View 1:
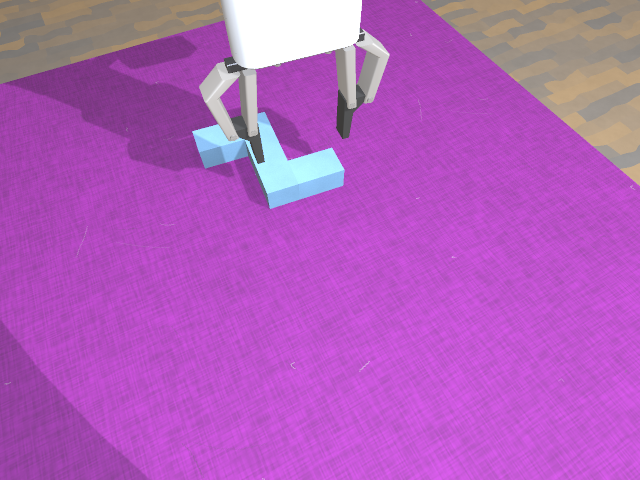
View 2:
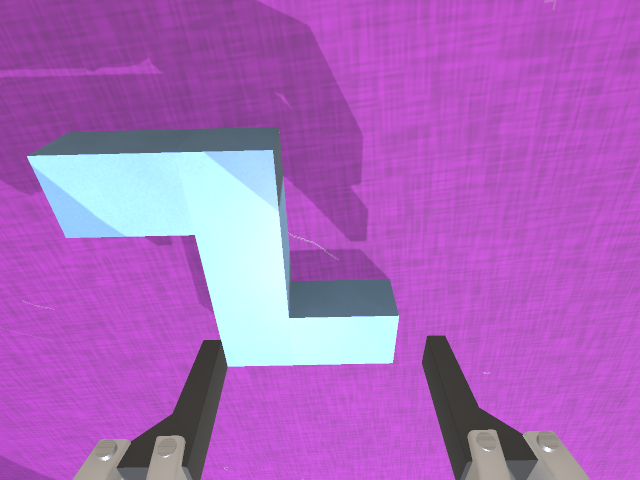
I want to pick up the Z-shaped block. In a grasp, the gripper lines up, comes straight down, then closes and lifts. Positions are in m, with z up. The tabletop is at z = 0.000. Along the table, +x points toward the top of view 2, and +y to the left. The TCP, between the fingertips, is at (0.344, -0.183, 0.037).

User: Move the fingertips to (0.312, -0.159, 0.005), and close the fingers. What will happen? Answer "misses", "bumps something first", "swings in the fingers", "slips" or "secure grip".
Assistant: bumps something first

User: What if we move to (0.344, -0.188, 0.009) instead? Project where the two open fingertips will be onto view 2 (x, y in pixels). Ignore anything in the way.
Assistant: (250, 298) and (419, 294)

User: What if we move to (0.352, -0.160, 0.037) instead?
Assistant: (150, 339) and (356, 335)

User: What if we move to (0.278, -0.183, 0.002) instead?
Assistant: (256, 384) and (388, 381)
